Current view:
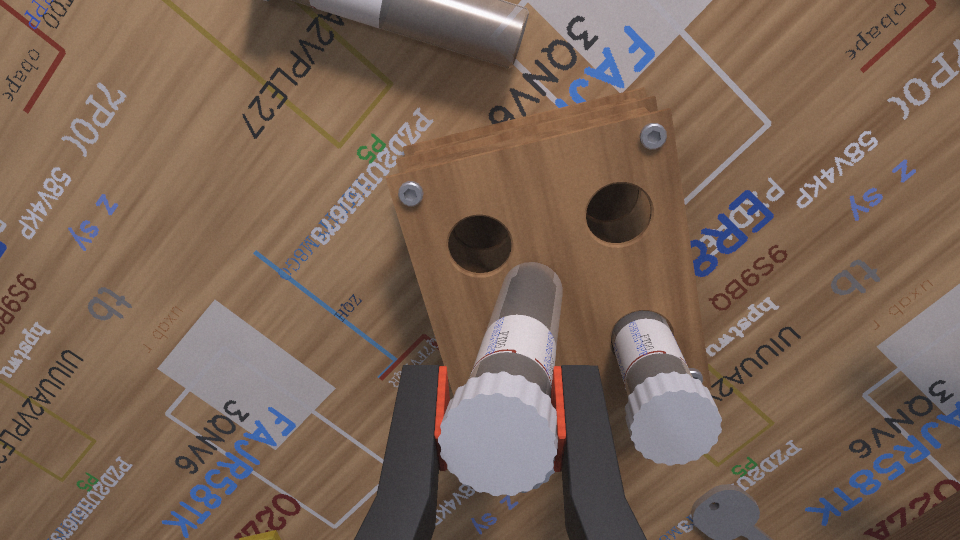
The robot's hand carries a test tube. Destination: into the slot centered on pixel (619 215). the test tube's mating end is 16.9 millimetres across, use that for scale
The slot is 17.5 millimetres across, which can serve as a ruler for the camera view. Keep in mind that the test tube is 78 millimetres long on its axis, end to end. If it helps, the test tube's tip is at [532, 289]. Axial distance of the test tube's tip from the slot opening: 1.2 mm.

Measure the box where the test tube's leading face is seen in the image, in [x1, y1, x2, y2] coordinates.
[505, 263, 559, 314]
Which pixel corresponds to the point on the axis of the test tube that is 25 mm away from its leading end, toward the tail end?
[524, 325]
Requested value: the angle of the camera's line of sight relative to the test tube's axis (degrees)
21
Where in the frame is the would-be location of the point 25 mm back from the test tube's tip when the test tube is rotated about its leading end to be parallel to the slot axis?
[536, 331]
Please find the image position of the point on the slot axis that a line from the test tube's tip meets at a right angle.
[619, 216]
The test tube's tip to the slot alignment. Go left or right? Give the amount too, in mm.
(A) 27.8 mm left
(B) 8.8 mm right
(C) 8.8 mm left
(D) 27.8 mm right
D
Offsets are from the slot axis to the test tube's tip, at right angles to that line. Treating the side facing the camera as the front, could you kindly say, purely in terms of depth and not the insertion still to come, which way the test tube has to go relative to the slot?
Toward the front
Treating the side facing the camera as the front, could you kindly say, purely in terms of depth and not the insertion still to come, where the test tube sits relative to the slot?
Behind it
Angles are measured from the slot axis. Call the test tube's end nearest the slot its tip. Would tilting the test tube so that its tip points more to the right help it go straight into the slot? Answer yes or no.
no
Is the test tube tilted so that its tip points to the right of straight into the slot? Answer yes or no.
yes
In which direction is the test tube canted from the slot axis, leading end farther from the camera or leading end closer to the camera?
Farther
